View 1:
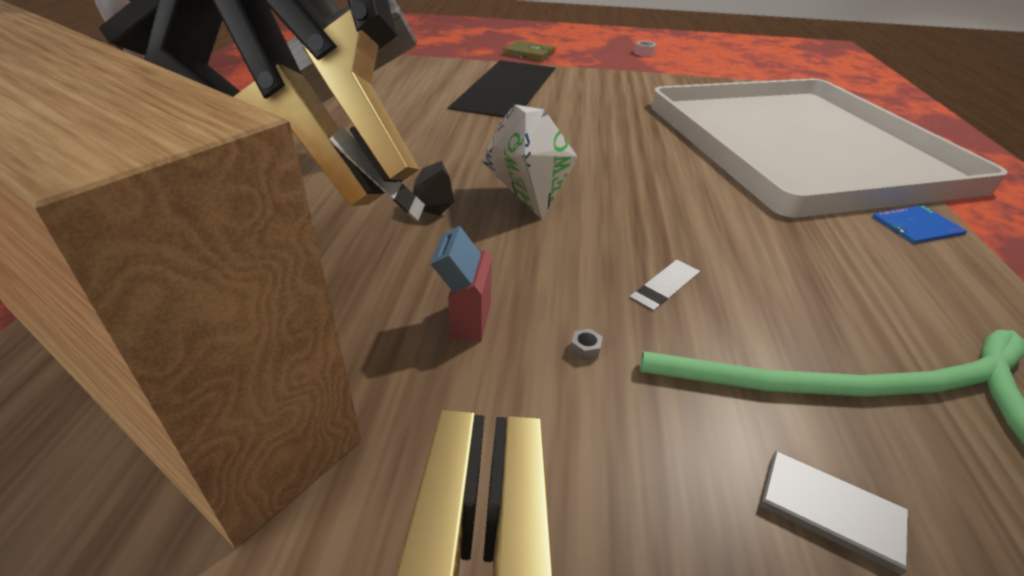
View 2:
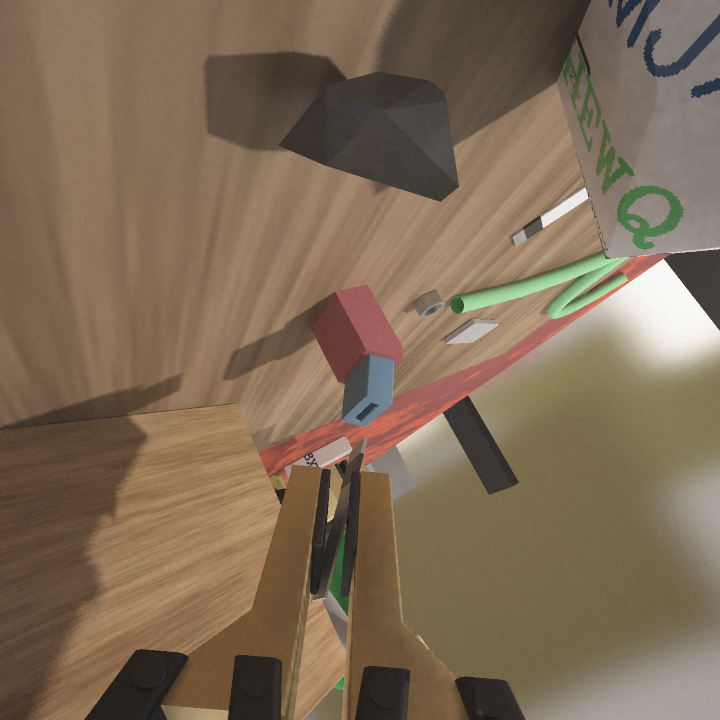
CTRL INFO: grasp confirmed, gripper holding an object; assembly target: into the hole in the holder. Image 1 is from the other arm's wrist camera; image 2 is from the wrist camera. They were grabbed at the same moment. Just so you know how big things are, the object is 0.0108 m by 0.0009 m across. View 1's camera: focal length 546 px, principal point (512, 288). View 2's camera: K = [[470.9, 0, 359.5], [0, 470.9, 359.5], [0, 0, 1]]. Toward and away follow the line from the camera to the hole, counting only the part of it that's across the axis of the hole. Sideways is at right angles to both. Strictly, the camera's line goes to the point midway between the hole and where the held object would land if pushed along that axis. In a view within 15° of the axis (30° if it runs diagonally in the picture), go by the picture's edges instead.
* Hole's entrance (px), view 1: (445, 244)
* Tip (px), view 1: (420, 213)
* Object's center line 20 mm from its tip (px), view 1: (373, 168)
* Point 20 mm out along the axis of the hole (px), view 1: (407, 195)
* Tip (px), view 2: (358, 445)
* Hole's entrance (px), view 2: (365, 412)
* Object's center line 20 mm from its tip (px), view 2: (337, 526)
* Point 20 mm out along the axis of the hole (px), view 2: (360, 487)
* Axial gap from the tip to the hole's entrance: 11.5 mm
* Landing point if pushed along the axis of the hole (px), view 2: (362, 403)
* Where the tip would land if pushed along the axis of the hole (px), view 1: (441, 239)
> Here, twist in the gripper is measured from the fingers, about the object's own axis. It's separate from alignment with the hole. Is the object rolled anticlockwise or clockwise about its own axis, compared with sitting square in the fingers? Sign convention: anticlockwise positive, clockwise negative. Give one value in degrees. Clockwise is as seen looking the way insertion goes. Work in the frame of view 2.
-15
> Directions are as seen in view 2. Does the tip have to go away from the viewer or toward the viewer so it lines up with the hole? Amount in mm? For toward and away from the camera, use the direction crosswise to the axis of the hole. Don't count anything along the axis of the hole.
5.7 mm away
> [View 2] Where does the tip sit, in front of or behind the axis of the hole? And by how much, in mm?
5.7 mm in front
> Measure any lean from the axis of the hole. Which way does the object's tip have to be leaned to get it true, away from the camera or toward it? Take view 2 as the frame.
Toward
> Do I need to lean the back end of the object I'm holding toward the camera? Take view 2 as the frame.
No.
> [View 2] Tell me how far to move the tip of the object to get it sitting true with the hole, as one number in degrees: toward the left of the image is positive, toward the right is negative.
10°
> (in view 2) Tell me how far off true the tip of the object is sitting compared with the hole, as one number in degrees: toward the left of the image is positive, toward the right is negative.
-10°
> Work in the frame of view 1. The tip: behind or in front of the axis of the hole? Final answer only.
Behind
